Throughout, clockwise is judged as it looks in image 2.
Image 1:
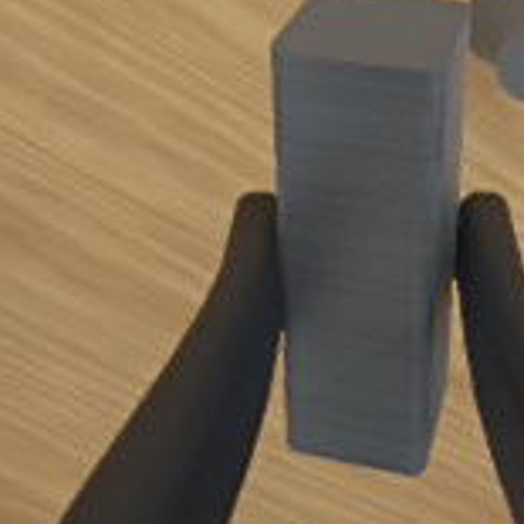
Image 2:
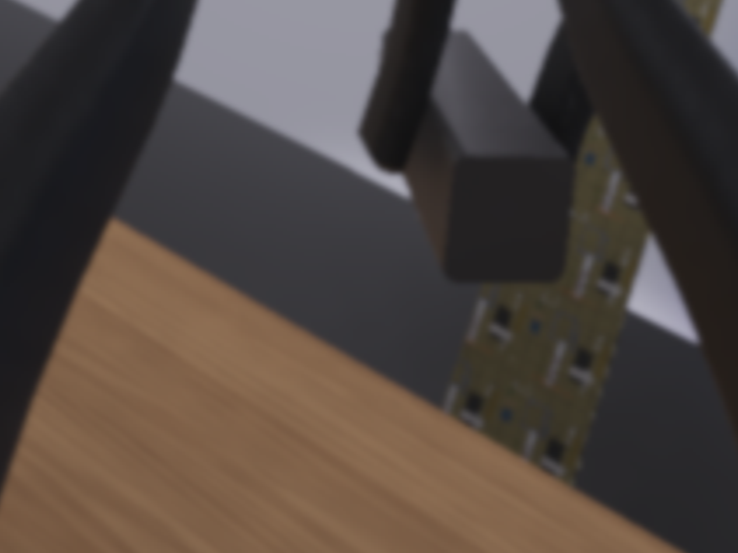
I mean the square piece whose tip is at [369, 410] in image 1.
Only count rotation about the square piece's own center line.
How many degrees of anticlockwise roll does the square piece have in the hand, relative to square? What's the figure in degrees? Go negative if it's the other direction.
14
